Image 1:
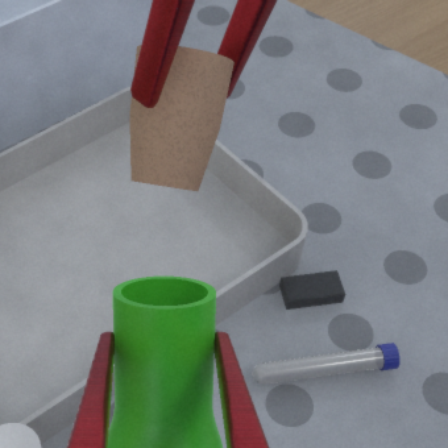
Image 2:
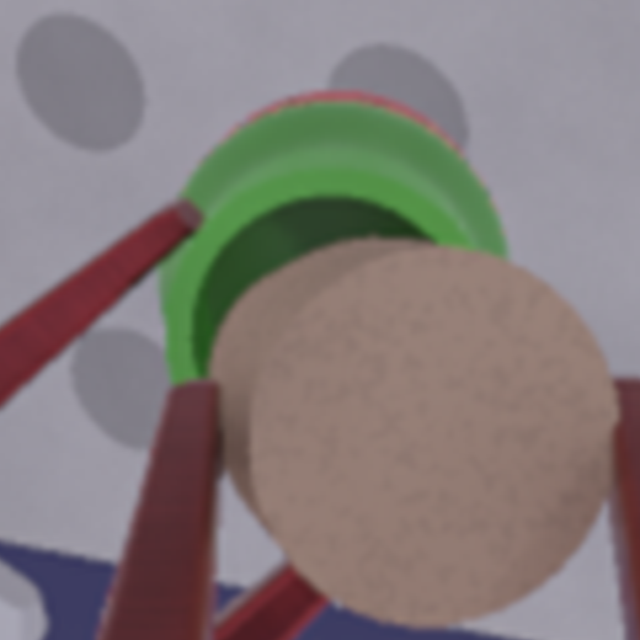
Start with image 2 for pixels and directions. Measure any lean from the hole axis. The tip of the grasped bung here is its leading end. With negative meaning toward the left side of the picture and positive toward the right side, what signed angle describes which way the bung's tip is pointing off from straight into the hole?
-13°
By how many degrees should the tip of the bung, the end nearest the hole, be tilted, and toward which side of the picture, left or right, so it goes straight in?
13° to the right
